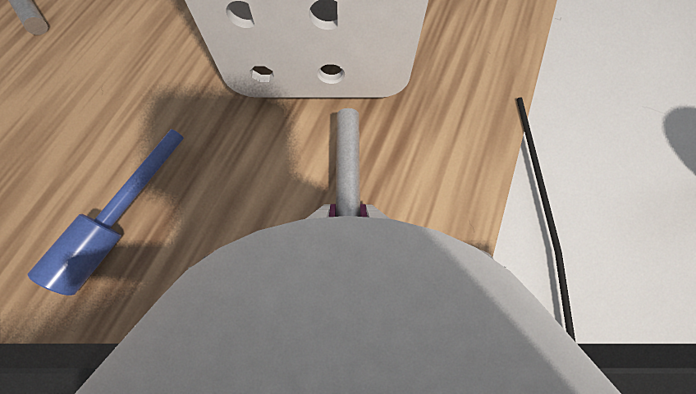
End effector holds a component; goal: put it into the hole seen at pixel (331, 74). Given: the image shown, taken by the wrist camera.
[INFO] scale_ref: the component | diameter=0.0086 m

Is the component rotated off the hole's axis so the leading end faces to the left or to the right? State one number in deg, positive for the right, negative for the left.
0.0

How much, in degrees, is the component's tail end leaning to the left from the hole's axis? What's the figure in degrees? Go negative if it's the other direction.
0.0

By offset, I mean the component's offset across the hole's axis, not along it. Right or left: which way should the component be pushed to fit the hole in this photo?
It should be pushed to the left.

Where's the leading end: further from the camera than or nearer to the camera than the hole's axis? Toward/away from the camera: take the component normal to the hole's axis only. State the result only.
further
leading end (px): [347, 114]
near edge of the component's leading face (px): [348, 108]
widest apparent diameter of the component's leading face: 22 px
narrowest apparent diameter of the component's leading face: 13 px
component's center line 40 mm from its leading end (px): [347, 211]
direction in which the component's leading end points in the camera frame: [0.00, -0.93, 0.37]
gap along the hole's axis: 12.3 mm
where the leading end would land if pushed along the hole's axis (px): [347, 89]
